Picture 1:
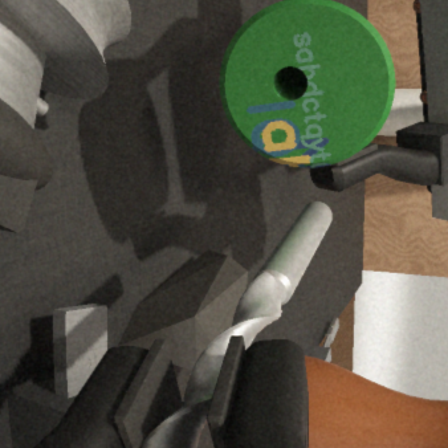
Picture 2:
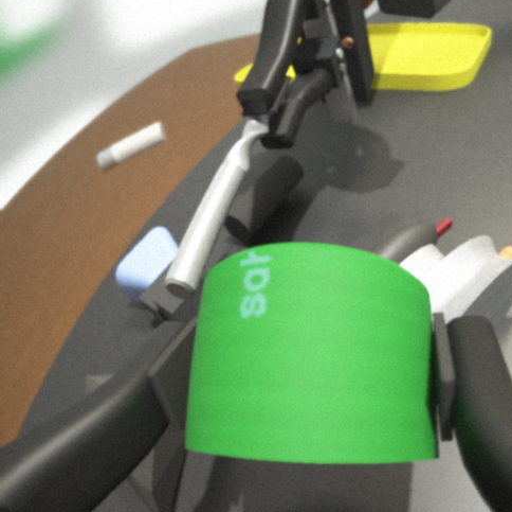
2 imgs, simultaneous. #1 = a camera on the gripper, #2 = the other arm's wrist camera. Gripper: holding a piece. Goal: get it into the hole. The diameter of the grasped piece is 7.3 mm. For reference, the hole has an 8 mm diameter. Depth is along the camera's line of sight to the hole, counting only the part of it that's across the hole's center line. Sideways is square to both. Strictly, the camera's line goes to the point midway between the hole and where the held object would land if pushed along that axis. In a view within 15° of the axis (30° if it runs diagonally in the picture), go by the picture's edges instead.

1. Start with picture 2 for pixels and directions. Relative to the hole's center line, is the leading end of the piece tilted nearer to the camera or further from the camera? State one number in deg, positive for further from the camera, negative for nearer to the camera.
-9
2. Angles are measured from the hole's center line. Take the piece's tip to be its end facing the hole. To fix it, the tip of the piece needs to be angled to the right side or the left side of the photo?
It needs to be angled to the right side.
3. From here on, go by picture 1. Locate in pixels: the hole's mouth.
(290, 83)
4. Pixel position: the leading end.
(317, 214)
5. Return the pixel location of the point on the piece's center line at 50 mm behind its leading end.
(247, 328)
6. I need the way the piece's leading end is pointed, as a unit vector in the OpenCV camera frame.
[0.19, -0.45, 0.87]
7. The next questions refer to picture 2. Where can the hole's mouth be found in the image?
(326, 302)
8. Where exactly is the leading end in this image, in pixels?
(178, 291)
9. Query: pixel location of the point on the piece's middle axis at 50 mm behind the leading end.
(247, 144)
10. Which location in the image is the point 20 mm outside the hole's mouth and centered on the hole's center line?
(332, 212)
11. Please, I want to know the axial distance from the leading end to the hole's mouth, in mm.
2 mm
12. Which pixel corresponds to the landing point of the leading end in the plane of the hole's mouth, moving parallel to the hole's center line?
(176, 300)
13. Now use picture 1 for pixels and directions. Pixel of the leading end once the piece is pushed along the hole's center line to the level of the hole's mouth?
(318, 211)
